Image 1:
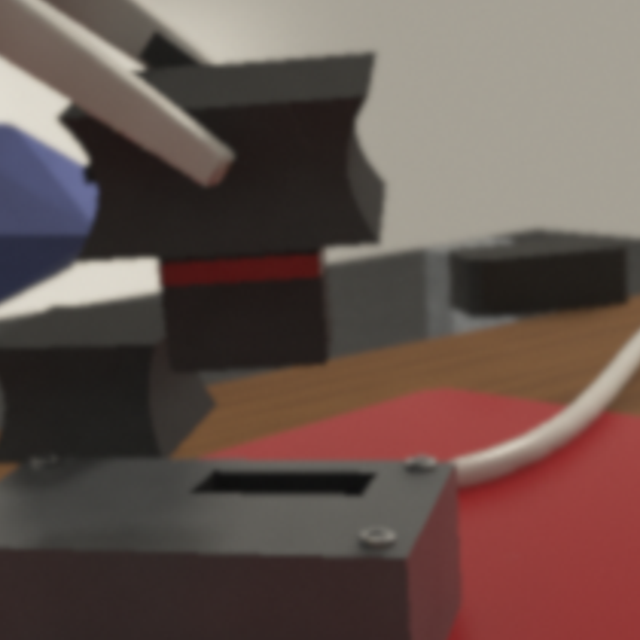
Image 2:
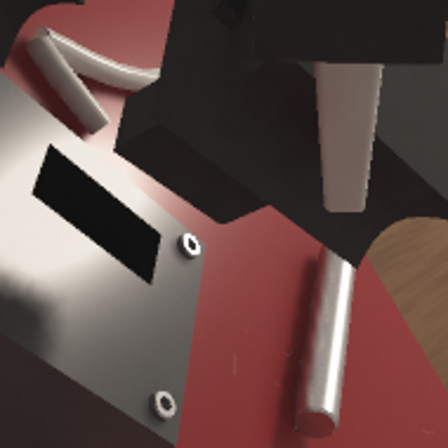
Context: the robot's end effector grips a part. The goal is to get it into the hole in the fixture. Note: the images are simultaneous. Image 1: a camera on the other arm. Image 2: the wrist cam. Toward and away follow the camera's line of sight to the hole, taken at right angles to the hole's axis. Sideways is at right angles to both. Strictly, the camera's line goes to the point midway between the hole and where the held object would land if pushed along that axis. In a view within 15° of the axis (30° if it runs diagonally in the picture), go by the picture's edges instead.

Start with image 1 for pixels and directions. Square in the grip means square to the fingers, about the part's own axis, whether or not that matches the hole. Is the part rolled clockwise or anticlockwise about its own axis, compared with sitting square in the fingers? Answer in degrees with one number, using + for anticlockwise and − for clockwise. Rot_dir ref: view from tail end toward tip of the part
8

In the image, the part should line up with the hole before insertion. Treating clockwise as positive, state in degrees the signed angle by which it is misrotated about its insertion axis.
-8°

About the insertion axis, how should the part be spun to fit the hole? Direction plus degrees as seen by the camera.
CW 8°

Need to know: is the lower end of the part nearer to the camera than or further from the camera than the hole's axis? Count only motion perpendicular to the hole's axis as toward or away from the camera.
Nearer

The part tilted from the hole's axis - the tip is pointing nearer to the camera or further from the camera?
Further

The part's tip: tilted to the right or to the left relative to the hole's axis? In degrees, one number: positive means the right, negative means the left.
2
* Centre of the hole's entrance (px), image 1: (284, 482)
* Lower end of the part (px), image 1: (253, 358)
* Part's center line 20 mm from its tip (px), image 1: (241, 245)
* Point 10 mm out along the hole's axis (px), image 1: (281, 426)
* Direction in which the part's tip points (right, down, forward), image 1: [0.09, 0.94, 0.32]
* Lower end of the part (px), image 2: (172, 165)
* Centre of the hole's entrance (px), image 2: (101, 215)
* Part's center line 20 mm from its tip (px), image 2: (256, 123)
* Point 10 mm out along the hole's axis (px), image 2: (137, 192)
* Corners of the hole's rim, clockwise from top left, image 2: (49, 142), (161, 234), (151, 286), (31, 193)
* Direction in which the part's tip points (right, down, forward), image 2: [-0.78, 0.31, 0.55]
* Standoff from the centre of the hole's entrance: 23.0 mm
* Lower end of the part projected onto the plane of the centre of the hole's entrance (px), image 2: (84, 222)
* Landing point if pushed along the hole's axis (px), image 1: (261, 489)

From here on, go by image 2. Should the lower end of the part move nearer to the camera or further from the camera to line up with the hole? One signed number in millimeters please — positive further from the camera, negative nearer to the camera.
5.4

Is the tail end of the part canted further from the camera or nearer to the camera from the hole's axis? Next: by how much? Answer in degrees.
8° nearer

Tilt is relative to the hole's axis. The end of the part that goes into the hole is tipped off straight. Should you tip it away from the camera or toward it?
toward
